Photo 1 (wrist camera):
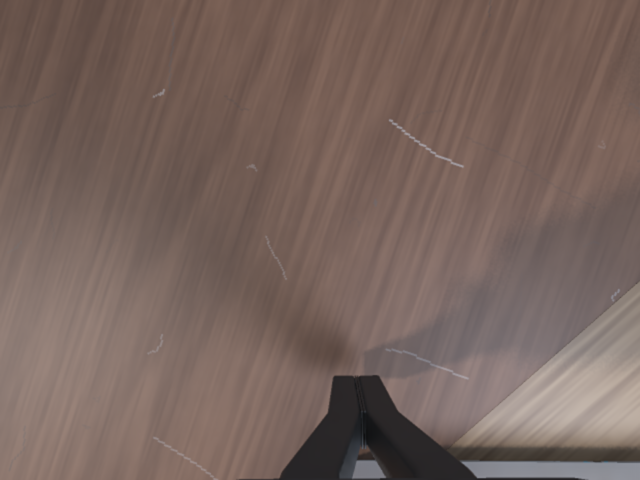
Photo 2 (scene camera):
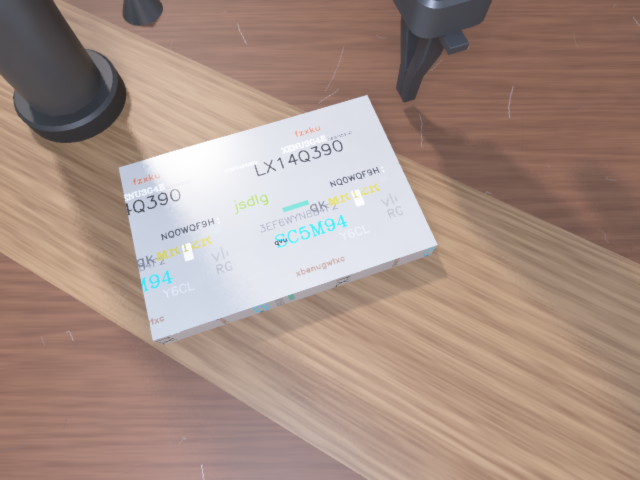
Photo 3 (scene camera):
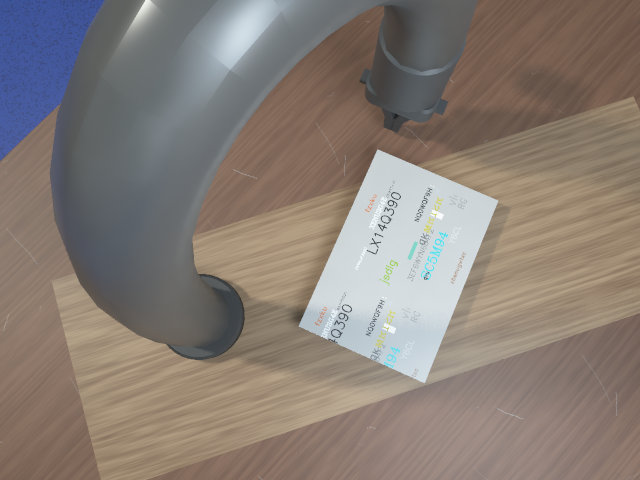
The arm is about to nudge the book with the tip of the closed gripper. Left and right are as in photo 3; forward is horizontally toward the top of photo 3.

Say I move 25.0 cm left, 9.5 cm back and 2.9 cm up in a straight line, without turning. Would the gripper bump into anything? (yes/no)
no
